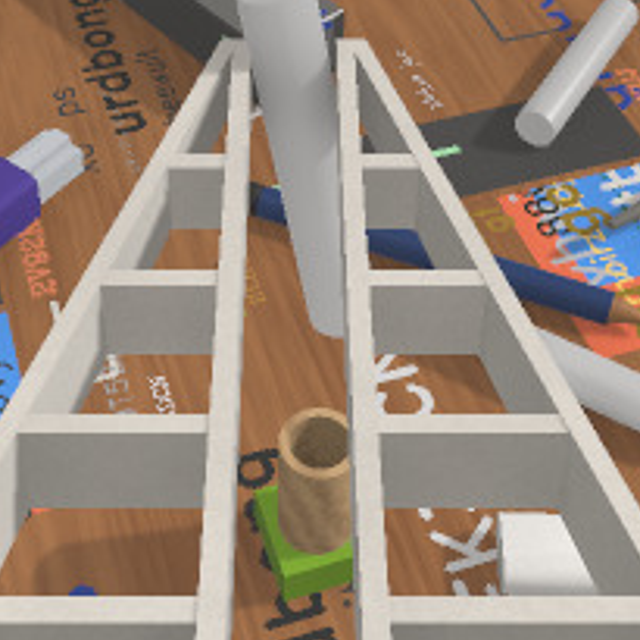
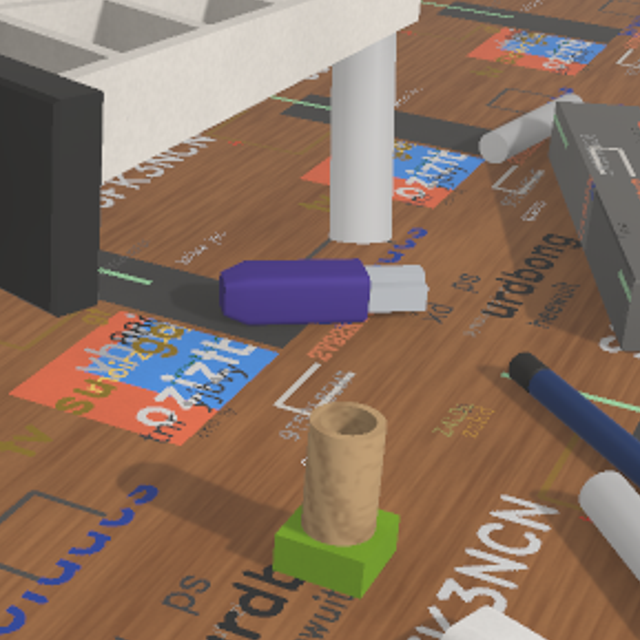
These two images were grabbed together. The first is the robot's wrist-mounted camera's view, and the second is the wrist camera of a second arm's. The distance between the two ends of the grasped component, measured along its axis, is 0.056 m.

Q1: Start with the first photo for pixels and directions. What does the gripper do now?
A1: Swing the grasped component's tail end 11.9° right and 7.1° closer to the camera, pivoting on its tip. Shift the grasped component 0.003 m left and 0.004 m farther from the camera. Then slide it straight in.
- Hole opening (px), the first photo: [320, 442]
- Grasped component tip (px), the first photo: [344, 312]
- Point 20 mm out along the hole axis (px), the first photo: [323, 366]
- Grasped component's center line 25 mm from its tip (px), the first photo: [315, 178]
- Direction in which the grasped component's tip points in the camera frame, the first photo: [0.18, 0.85, 0.50]
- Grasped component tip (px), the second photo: [360, 238]
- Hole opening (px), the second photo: [348, 420]
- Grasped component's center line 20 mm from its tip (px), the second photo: [362, 117]
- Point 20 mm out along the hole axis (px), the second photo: [357, 321]
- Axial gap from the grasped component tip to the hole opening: 0.038 m
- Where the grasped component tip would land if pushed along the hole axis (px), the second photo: [342, 433]
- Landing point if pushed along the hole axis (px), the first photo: [334, 464]

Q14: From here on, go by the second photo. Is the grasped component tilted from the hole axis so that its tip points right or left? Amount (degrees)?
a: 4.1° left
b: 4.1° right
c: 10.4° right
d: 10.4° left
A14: b

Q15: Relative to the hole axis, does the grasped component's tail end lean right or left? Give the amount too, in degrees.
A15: 4.1° left
